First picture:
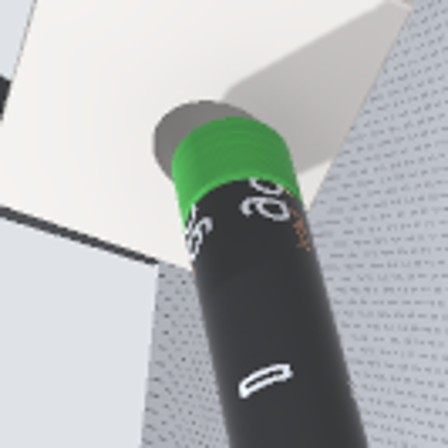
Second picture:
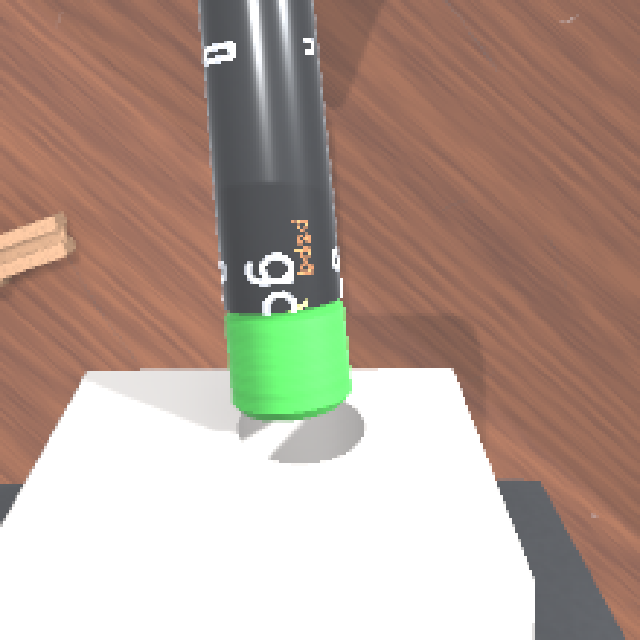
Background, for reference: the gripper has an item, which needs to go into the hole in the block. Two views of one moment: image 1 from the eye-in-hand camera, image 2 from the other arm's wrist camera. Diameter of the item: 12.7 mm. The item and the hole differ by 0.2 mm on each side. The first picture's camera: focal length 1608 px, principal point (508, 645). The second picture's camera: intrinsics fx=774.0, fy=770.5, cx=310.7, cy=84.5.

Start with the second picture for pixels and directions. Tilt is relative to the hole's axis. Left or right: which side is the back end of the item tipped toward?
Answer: Left
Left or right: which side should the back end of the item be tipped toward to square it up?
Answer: Right
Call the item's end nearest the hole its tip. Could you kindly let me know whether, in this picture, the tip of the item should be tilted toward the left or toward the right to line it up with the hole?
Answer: The tip should be tilted toward the left.
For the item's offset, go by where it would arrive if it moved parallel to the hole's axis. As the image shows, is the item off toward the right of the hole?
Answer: No
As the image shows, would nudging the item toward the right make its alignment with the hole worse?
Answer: No
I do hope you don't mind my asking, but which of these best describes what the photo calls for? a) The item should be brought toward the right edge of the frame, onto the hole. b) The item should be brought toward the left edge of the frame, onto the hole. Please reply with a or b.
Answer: a
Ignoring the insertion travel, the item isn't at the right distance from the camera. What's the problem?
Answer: It's too far from the camera.
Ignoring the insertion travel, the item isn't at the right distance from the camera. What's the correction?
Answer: Bring it closer to the camera.
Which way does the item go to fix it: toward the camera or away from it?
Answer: Toward the camera, 1.6 mm.
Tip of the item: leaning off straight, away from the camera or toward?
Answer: Toward
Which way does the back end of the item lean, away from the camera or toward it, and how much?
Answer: Away from the camera, 13 degrees.
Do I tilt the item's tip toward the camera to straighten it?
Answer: No.
